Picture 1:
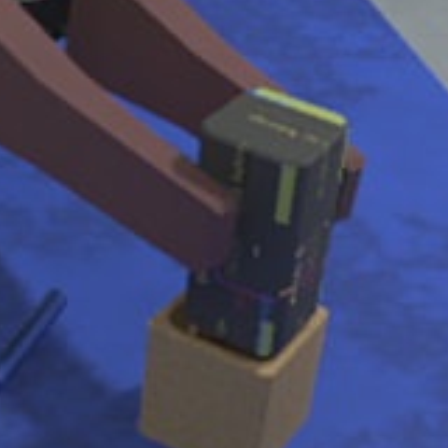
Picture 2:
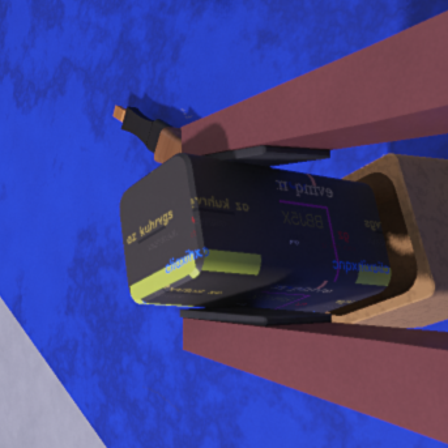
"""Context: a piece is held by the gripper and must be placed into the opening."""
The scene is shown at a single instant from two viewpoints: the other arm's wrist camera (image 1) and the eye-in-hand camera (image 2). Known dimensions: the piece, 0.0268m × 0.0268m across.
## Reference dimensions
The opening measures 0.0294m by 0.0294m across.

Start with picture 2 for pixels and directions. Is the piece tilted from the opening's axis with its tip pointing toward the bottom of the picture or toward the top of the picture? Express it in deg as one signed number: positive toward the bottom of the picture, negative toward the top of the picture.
+3.7
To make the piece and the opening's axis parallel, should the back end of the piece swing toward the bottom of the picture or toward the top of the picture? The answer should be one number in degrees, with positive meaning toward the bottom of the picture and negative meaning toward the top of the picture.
+3.7
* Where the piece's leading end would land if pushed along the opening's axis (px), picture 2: (347, 250)
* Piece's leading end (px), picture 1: (251, 313)
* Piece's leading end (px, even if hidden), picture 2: (340, 249)
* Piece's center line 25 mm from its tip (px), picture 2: (261, 241)
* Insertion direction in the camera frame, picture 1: [-0.18, 0.90, 0.39]
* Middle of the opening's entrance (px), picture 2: (355, 245)
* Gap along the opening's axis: 2 mm
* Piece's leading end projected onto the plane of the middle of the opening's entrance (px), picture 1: (250, 320)
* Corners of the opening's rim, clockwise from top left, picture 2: (297, 210), (388, 163), (423, 286), (325, 321)
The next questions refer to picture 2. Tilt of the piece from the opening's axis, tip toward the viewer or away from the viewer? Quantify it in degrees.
1.5 deg toward
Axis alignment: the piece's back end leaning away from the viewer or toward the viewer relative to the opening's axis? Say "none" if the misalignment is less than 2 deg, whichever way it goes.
none
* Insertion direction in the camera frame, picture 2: [0.86, 0.01, 0.50]
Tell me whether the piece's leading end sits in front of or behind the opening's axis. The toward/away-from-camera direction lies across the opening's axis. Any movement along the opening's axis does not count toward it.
Behind
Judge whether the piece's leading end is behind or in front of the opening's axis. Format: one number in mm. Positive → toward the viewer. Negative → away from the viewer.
-3
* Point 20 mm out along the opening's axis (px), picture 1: (251, 248)
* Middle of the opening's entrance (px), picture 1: (240, 316)
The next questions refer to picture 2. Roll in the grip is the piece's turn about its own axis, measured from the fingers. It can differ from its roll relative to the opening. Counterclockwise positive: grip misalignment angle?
+18.4°
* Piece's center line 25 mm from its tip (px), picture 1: (262, 230)
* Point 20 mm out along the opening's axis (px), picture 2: (294, 244)
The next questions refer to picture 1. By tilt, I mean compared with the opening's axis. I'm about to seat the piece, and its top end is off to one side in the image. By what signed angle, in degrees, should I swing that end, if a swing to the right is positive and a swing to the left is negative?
1.5°
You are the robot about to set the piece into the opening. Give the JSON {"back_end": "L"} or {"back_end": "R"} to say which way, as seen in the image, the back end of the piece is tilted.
{"back_end": "L"}
